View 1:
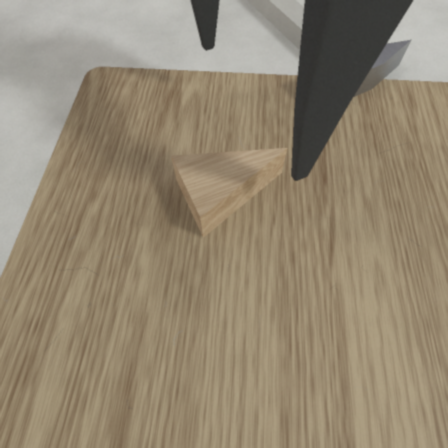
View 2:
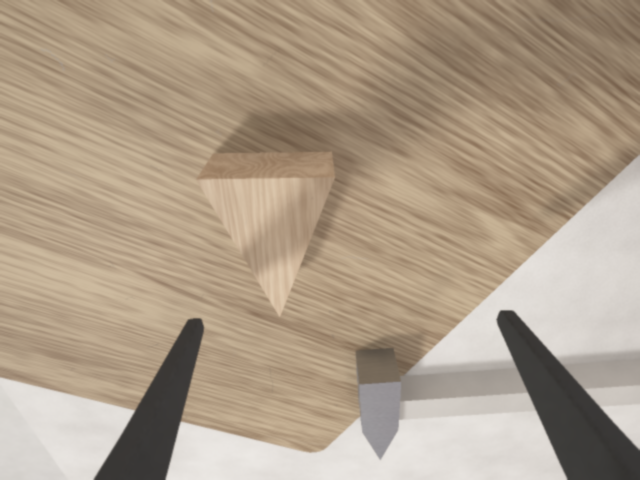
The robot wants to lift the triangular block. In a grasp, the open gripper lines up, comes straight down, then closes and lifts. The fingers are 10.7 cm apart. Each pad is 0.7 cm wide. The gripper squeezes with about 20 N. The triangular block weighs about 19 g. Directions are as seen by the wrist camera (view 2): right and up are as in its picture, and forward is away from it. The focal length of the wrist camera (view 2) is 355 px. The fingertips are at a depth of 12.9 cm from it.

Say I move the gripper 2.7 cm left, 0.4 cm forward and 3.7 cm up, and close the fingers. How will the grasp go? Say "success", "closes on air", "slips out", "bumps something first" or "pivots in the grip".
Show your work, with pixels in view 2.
Open fingertips: (135, 221) and (420, 213)
Their height above the table: 1.2 cm
Way in: clear.
The fingers overlap it by 1.1 cm from their tips.
Width at the pads: 3.1 cm
Once gripped, the pads press on it about 20° from head-on.
Weight: about 19 g
Center of mass: (274, 216), 0.0 cm horizontally from the middle of where it's gripped
The pads can hold that.
Answer: success
